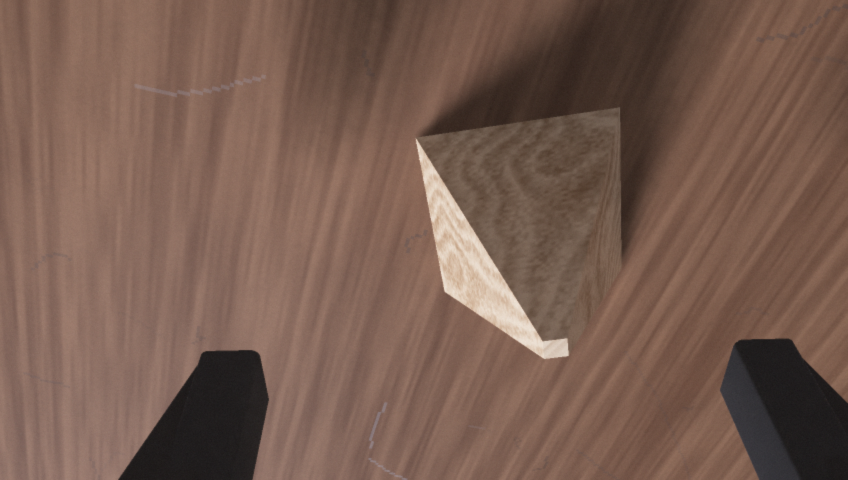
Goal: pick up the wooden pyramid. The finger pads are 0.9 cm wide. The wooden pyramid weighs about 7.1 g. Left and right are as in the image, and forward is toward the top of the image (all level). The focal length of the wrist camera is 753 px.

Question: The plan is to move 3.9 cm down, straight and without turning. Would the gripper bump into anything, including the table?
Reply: Yes
